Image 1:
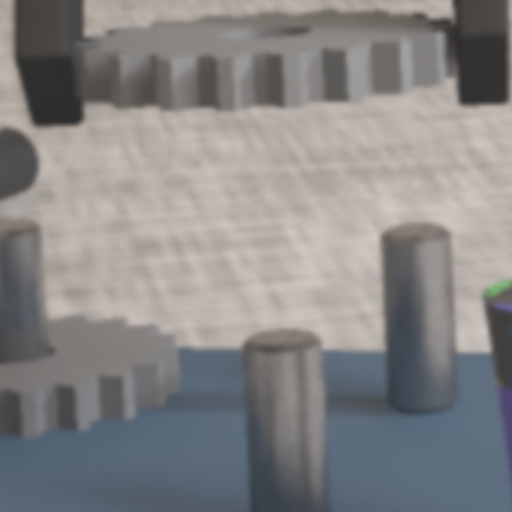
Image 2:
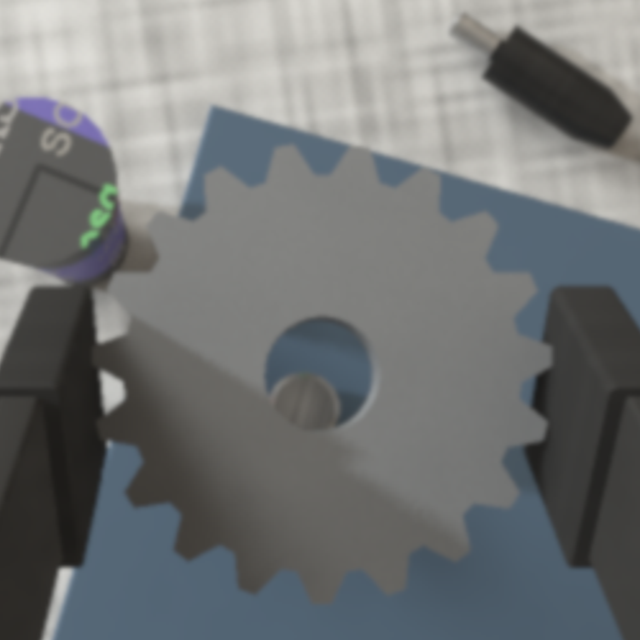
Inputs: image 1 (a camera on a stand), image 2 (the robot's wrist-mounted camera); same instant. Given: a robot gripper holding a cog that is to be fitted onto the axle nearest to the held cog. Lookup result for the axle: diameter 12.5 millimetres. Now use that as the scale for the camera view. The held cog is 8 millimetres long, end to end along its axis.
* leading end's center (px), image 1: (267, 84)
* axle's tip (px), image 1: (281, 336)
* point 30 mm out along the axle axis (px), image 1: (271, 145)
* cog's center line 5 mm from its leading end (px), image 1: (265, 51)
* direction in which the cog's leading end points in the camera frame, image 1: [0.05, 1.00, 0.08]
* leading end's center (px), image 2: (318, 375)
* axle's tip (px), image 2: (303, 408)
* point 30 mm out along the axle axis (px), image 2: (313, 400)
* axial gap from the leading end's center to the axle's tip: 40 mm
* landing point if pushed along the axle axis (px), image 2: (303, 391)
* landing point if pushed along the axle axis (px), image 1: (280, 341)
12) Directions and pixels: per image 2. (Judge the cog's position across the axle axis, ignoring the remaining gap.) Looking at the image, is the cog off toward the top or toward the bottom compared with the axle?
It's off toward the top of the image.
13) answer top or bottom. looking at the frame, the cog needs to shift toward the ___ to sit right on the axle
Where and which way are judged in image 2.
bottom
